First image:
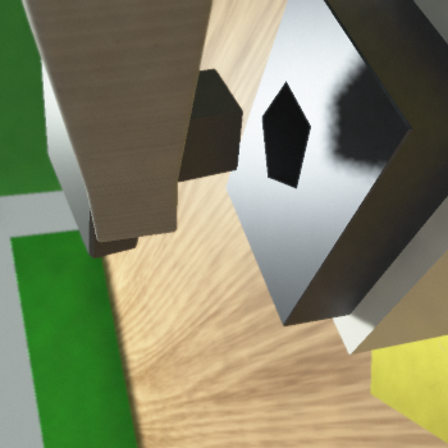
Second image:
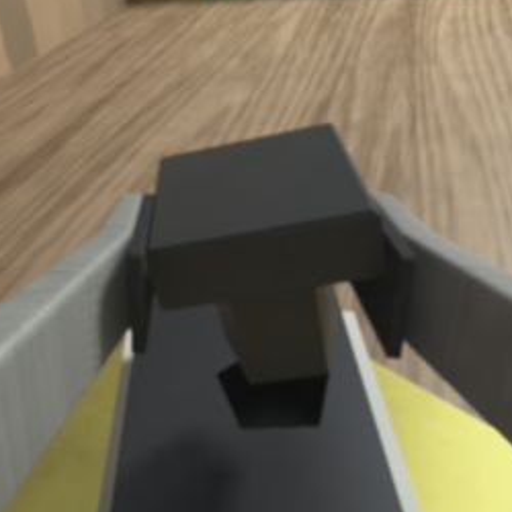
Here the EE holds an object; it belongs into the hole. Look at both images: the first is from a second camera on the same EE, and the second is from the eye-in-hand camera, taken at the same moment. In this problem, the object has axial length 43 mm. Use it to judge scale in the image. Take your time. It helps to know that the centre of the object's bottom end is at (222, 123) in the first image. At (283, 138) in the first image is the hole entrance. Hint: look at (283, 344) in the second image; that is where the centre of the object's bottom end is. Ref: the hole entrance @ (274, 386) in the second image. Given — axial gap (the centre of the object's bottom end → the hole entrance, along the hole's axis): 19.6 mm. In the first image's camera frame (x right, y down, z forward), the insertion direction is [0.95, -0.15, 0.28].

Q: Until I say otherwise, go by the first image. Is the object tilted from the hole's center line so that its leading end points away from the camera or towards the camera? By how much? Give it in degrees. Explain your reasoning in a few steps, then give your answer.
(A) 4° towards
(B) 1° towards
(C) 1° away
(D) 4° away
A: If it were straight, the object would be seen about 68° from end-on
It's seen about 64° from end-on
Its tail end leans 68 - 64 = 4° towards the camera, so its leading end points away from the camera
Final answer: D
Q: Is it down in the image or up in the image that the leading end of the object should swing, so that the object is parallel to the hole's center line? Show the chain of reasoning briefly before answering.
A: Leading end at (222, 123)
30 mm back along its center line: (117, 142)
If it were straight, that would be at (113, 130)
The difference has a component of 12.1 px down in the image
At about 4.11 px/mm, that's 12.1 / 4.11 = 2.9 mm
Its tail end leans asin(2.9 / 30) = 6° that way, so its leading end points up in the image
Final answer: Down
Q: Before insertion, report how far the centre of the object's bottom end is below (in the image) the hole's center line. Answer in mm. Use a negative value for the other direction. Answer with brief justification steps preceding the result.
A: Leading end at (222, 123), hole at (283, 138)
Gap along the axis ≈ 19.6 mm
Pushed straight in, it lands at (286, 119)
Its miss has a component of 19.6 px up in the image
Scale that way ≈ 3.69 px/mm
Offset = 19.6 / 3.69 = 5.3 mm
Final answer: -5.3
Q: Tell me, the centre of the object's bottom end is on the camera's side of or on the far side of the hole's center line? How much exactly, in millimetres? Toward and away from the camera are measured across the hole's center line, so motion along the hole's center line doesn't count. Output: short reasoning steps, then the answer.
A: The first image: leading end at (222, 123), hole at (283, 138)
The second image: leading end at (283, 344), hole at (274, 386)
Let g be the gap along the axis, d the offset away from the first image's camera, and s the offset downward in the first image
s ≈ -5.3 mm
In the first image it looks 16.3 mm out along the axis: 0.88 g + 0.47 d + 0.01 s = 16.3
In the second image it looks 2.5 mm across the axis (right is positive): 0.68 d - 0.74 s = 2.5
Solving: g = 19.7 mm, d = -2.1 mm
Final answer: 2.1 mm to the camera's side
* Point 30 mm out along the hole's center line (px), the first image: (184, 146)
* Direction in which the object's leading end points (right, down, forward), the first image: [0.91, -0.26, 0.31]
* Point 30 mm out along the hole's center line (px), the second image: (270, 294)
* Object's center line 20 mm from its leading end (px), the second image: (269, 274)
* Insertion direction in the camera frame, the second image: [0.13, 0.85, 0.50]
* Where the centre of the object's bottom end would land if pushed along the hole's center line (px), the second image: (285, 402)
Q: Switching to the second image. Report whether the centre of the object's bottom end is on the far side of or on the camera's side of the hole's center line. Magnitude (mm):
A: 5.1 mm to the camera's side
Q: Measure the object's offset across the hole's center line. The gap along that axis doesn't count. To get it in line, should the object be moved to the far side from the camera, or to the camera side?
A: To the far side from the camera, 5.1 mm.
